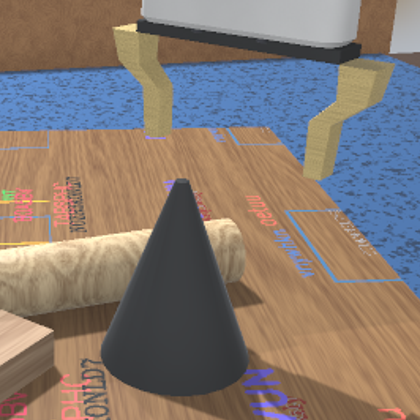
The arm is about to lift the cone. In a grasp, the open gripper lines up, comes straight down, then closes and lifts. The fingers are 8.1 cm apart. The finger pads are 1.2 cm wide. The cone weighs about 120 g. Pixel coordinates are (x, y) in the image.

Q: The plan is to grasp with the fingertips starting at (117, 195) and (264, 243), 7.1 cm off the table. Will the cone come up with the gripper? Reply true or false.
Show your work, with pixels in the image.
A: Way in: clear.
The fingers overlap it by 1.7 cm from their tips.
Width at the pads: 1.9 cm
Once gripped, the pads press on it about 20° from head-on.
Weight: about 120 g
Center of mass: (176, 308), 0.1 cm horizontally from the middle of where it's gripped
The pads can hold that.
Answer: true
